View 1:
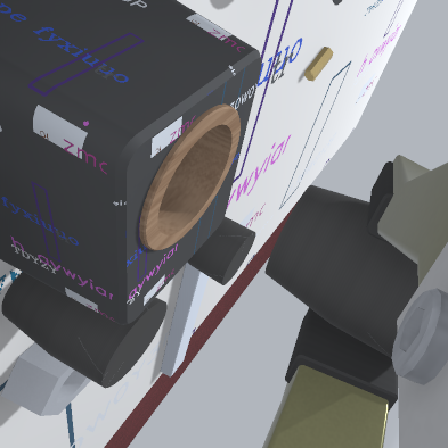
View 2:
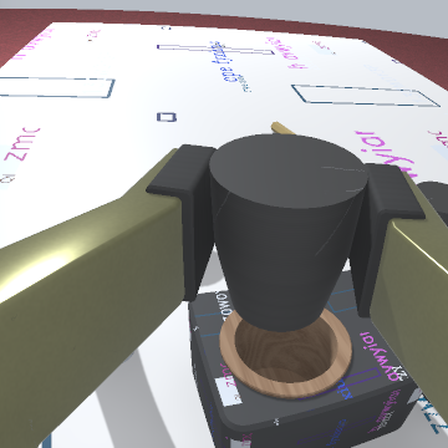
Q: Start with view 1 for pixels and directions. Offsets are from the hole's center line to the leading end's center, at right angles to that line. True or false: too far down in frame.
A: False
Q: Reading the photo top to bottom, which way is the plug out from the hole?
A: Toward the top
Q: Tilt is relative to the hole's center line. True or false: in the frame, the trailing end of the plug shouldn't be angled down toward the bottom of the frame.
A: False
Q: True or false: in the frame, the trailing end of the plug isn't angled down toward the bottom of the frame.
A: True
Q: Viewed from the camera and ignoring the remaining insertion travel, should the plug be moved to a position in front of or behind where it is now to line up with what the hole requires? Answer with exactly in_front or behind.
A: behind
